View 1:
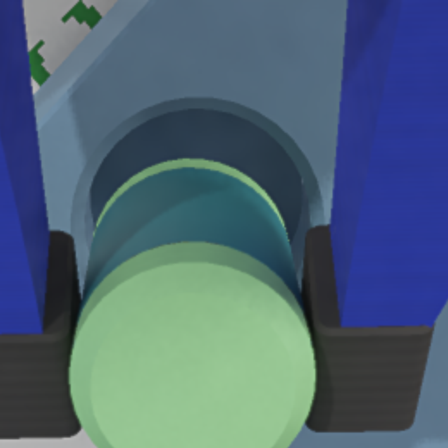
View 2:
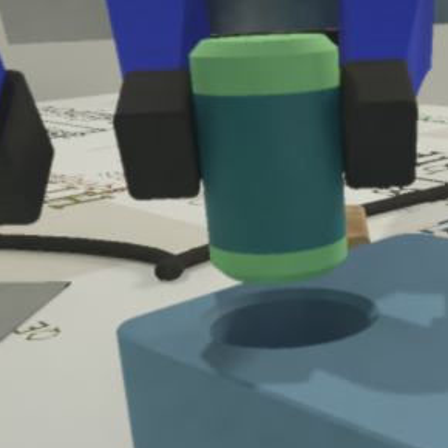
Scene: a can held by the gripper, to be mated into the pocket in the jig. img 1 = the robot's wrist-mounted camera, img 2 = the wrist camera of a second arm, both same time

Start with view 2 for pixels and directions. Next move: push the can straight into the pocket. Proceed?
Yes. It's lined up and straight, so slide it straight in.

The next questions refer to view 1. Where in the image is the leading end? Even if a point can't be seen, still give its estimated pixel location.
(190, 255)

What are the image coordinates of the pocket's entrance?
(197, 232)

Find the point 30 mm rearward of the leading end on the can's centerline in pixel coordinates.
(192, 363)

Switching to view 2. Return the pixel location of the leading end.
(280, 267)

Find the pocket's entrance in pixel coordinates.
(289, 315)

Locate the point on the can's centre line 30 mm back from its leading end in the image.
(266, 81)

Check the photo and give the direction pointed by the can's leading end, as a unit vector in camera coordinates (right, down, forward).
[0.04, 0.93, 0.37]

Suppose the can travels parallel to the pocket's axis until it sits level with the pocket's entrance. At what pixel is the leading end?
(283, 315)

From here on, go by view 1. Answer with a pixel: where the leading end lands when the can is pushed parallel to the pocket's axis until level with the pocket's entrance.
(189, 231)
